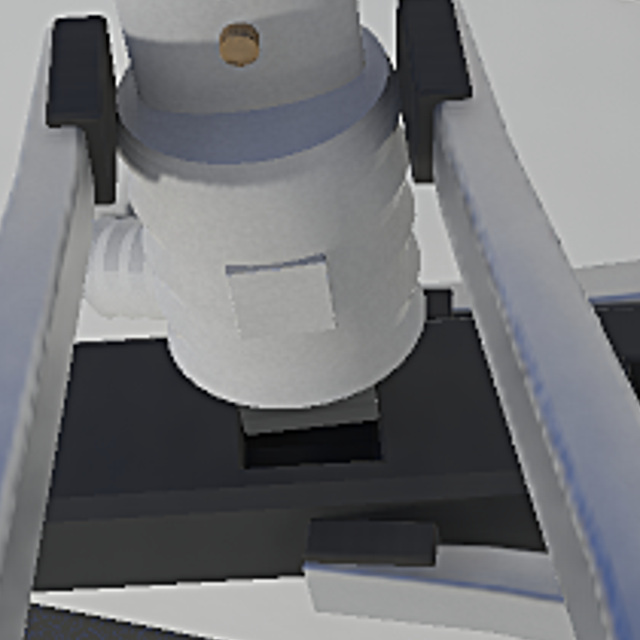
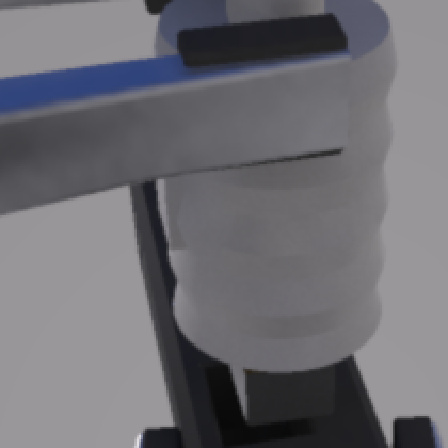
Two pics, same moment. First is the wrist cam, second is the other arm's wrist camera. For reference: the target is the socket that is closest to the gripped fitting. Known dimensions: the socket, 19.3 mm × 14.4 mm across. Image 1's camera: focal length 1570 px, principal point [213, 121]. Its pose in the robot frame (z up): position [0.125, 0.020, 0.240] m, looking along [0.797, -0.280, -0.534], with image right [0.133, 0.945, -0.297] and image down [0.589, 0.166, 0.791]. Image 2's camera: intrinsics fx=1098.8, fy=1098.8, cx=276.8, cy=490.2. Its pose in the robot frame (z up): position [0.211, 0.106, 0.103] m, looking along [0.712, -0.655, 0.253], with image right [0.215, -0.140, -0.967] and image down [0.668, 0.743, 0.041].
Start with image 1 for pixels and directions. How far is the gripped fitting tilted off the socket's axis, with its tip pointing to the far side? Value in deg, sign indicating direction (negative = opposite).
-1

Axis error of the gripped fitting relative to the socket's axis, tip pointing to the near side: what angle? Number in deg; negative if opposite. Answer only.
1

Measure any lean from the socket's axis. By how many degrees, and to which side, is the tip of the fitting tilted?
5° to the right

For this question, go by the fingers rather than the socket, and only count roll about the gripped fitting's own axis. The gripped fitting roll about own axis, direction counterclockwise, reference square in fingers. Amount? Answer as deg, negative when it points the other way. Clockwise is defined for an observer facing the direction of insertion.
0

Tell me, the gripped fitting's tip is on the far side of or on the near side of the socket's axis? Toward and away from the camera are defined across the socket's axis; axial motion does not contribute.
Far side

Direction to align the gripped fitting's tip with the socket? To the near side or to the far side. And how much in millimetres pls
Near side, 4 mm
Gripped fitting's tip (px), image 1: [309, 390]
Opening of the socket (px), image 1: [309, 419]
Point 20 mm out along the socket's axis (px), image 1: [304, 327]
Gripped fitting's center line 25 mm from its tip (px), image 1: [286, 270]
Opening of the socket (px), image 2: [256, 397]
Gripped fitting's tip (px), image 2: [278, 386]
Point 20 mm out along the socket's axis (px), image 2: [252, 300]
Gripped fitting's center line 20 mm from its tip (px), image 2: [276, 280]
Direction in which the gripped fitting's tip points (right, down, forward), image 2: [0.01, 0.73, 0.69]
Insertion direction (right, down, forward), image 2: [0.01, 0.66, 0.75]
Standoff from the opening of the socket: 2 mm
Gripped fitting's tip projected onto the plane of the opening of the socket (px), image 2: [278, 395]
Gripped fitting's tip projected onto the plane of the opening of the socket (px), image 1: [309, 398]
